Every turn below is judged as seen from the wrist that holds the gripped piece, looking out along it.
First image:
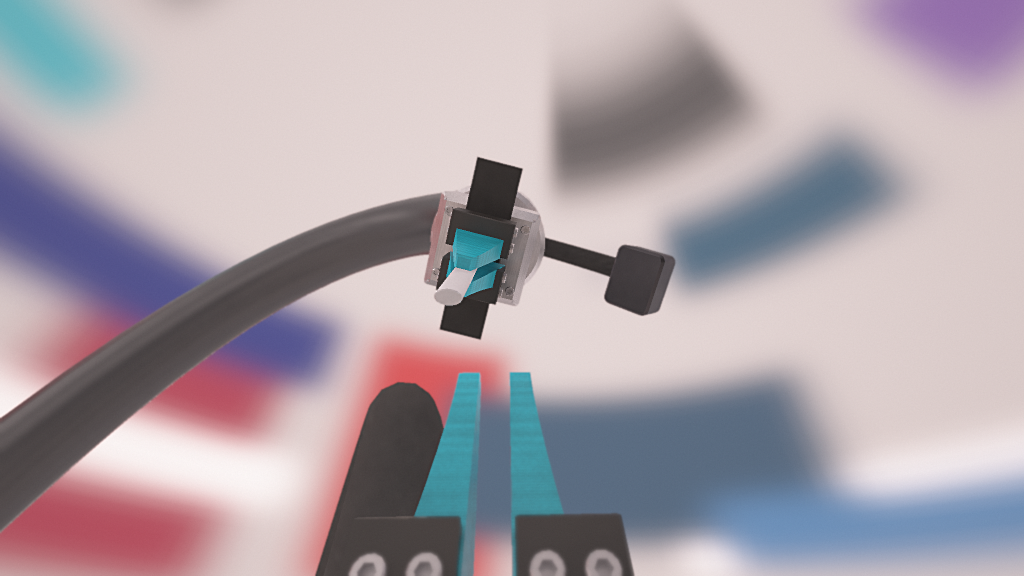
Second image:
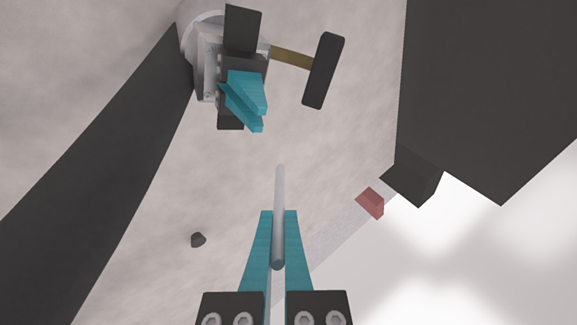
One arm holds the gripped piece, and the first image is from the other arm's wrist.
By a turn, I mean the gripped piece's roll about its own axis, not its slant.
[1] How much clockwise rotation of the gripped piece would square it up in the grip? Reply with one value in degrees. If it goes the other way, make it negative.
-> -10
